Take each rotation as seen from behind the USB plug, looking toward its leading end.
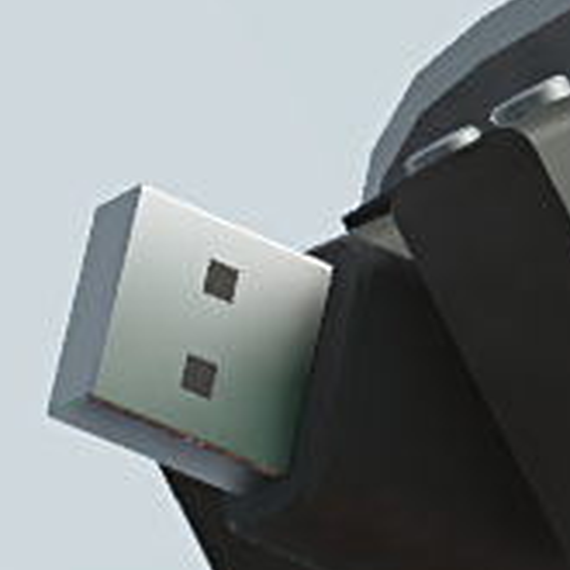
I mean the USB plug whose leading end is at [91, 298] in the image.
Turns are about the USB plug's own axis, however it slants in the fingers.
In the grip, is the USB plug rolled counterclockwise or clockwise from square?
Counterclockwise

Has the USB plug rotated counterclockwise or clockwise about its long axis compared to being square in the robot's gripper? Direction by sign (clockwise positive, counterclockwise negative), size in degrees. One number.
-14
